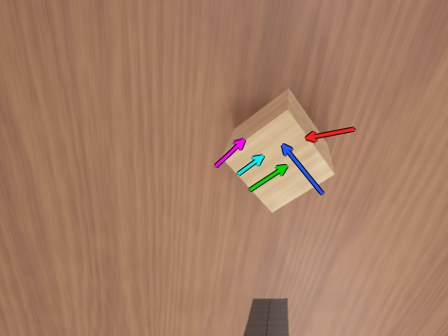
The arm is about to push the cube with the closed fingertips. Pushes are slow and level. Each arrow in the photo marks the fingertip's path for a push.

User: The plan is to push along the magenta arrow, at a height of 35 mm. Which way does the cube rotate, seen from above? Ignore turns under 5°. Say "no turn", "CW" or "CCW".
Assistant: CW
